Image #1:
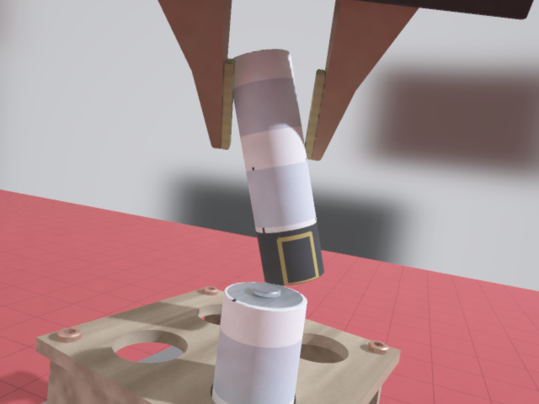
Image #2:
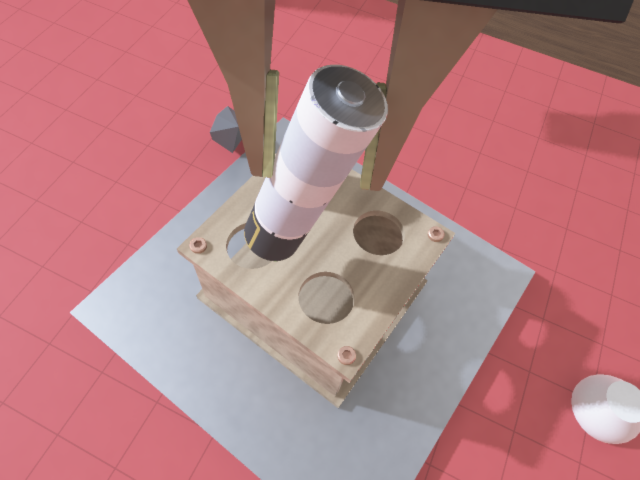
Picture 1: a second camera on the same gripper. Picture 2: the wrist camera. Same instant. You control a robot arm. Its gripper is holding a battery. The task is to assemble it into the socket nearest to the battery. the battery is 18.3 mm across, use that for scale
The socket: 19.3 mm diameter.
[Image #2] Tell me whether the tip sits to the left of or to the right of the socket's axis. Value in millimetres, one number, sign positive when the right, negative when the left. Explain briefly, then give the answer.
Tip at (271, 235), socket at (253, 244)
Gap along the axis ≈ 18.6 mm
Pushed straight in, it lands at (273, 262)
Its miss has a component of 18.6 px to the right
Scale that way ≈ 2.82 px/mm
Offset = 18.6 / 2.82 = 6.6 mm
Answer: 6.6

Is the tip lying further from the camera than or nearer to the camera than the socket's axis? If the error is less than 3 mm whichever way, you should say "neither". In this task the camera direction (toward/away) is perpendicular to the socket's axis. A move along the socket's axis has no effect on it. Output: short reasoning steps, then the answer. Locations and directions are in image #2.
Image #2: tip at (271, 235), socket at (253, 244)
Image #1: tip at (294, 276), socket at (315, 347)
Let g be the gap along the axis, d the offset away from image #2's camera, and s the offset to the right in image #2
s ≈ 6.6 mm
In image #2 it looks 2.0 mm out along the axis: 0.49 g + 0.87 d - 0.03 s = 2.0
In image #1 it looks 18.9 mm out along the axis: 0.92 g - 0.37 d - 0.16 s = 18.9
Solving: g = 18.5 mm, d = -7.9 mm
Answer: nearer

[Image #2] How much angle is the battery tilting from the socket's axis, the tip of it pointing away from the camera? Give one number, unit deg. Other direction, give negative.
3
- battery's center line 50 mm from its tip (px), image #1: (267, 110)
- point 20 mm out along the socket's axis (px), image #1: (324, 280)
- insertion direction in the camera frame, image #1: [-0.12, 0.99, 0.09]
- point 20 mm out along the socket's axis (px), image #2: (249, 214)
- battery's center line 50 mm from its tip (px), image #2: (325, 139)
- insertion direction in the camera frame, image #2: [-0.05, 0.49, 0.87]
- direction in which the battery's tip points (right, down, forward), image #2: [-0.33, 0.45, 0.83]
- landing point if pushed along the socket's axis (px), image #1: (286, 335)

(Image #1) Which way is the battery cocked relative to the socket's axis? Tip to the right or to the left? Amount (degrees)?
right, 16°
